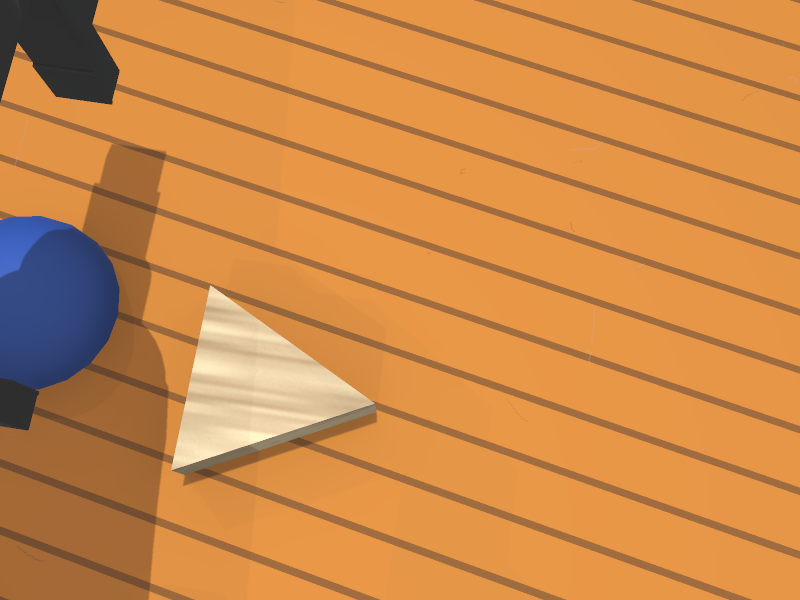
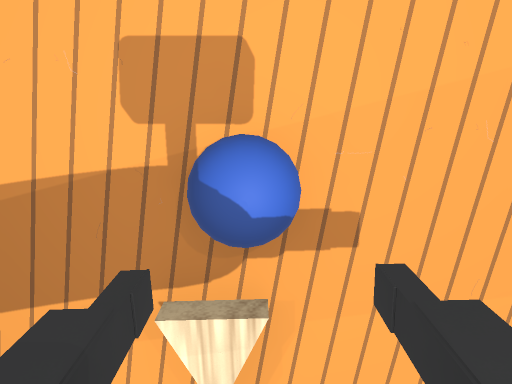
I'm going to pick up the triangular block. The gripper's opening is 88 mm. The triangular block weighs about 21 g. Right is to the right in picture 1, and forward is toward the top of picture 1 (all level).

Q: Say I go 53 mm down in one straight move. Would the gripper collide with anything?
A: No
